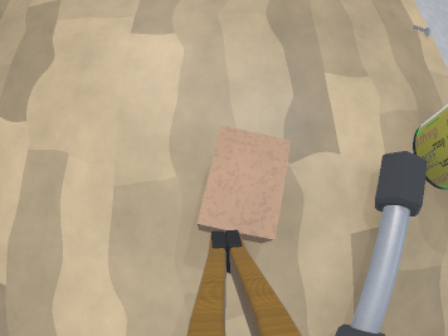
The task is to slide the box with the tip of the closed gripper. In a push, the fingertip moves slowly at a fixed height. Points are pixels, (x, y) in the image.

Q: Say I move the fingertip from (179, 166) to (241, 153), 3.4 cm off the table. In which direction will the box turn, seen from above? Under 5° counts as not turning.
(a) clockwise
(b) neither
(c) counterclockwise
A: a
